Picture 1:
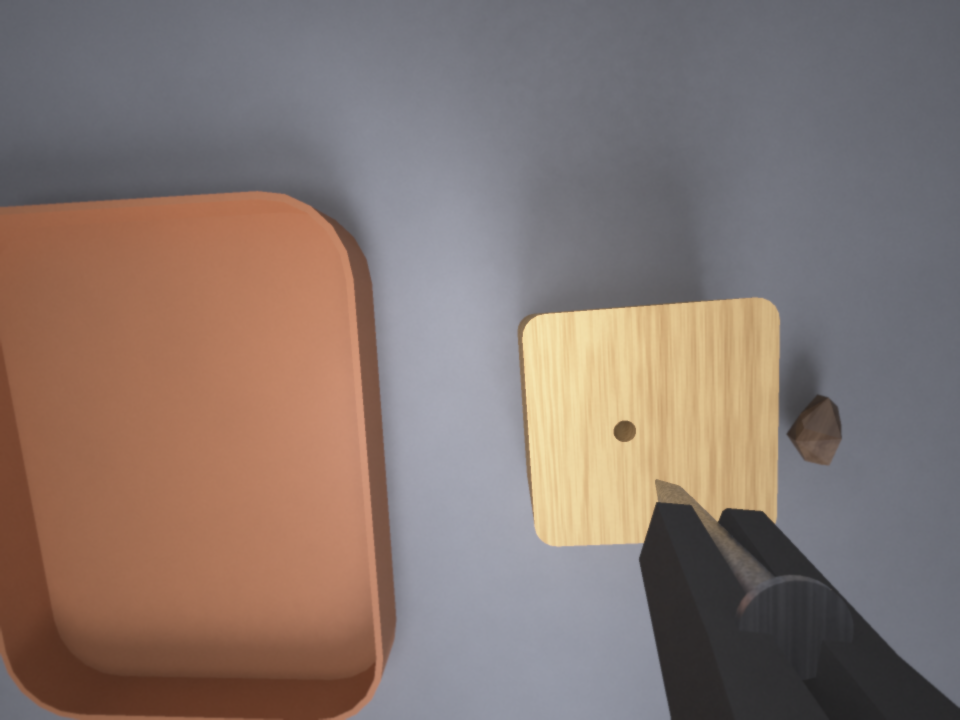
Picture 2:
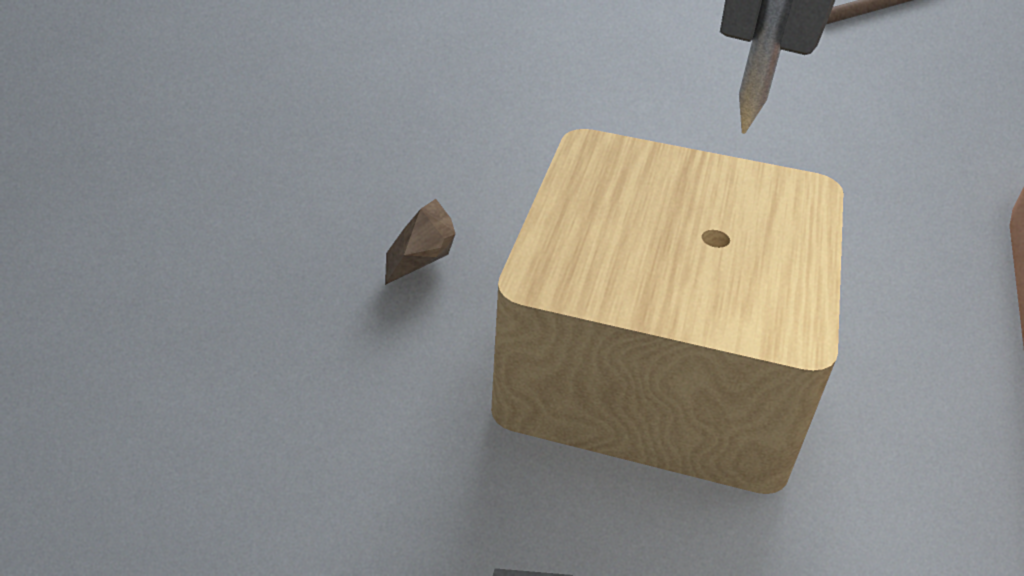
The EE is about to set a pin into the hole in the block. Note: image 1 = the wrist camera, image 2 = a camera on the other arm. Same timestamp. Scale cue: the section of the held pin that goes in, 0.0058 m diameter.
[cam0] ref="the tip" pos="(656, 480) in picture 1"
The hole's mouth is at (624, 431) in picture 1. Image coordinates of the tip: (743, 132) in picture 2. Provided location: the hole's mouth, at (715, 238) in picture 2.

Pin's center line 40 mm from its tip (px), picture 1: (770, 603)
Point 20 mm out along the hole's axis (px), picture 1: (649, 455)
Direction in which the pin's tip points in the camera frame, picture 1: [0.07, -0.12, 0.99]
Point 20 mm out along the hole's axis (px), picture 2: (734, 163)
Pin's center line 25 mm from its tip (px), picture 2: (772, 21)
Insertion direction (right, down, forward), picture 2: [-0.05, 0.74, 0.67]
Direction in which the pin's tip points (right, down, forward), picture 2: [-0.06, 0.73, 0.68]
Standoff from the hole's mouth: 2.5 cm
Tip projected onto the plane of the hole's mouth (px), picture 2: (719, 228)
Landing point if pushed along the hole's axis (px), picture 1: (623, 444)
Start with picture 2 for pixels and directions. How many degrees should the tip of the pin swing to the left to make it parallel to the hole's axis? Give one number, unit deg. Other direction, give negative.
-1
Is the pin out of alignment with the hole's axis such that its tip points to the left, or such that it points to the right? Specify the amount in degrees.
Left, 1°
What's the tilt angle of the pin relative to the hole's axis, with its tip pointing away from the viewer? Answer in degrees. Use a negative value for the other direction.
+1
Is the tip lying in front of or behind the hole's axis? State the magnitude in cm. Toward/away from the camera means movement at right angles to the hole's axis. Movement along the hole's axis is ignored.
Behind, 0.4 cm
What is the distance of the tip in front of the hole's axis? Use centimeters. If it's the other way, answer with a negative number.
-0.4
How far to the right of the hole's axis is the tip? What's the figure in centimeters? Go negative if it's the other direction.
0.0
